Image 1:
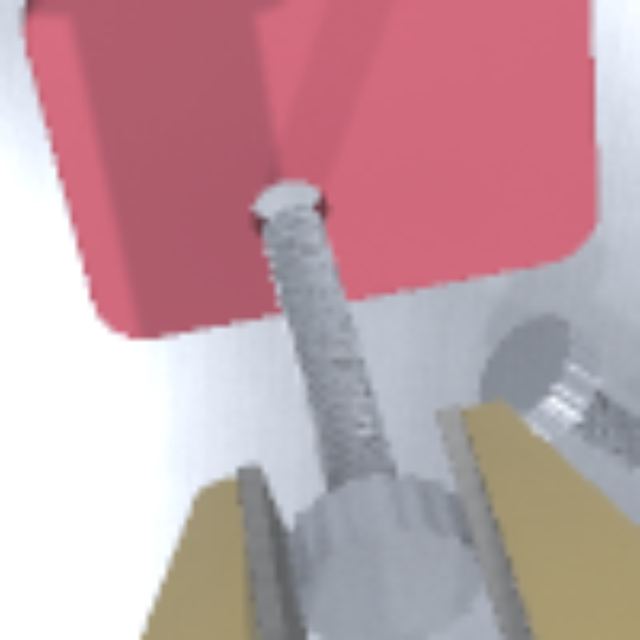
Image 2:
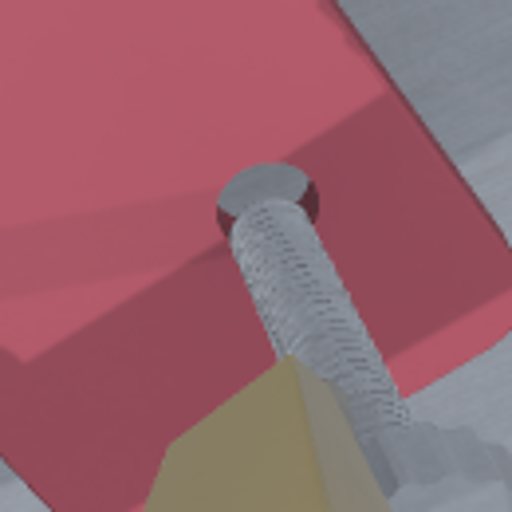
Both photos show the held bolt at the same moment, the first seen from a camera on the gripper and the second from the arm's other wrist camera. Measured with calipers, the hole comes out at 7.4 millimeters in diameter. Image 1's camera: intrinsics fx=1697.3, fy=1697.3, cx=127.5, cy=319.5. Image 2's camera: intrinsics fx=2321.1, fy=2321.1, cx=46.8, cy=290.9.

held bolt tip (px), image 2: [269, 234]
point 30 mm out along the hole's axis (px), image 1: [337, 414]
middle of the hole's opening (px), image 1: [289, 214]
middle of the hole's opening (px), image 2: [268, 208]
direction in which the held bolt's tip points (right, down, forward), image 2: [-0.12, -0.46, 0.88]
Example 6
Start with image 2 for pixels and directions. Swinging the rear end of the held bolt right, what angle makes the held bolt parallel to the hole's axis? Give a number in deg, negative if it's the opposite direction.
-5
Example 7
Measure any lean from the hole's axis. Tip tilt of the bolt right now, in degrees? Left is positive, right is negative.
+5°
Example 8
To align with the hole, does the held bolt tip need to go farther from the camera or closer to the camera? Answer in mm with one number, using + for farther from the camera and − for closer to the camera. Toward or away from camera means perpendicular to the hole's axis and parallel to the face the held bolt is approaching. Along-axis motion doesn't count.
0
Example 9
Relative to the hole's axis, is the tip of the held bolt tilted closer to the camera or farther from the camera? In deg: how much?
3 degrees farther
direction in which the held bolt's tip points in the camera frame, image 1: [-0.10, -0.66, 0.74]
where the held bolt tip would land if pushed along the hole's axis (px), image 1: [288, 211]
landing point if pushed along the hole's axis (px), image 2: [263, 212]
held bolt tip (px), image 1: [292, 228]
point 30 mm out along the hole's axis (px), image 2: [337, 456]
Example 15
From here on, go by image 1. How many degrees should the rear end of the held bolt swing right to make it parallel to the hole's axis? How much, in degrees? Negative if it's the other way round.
-1
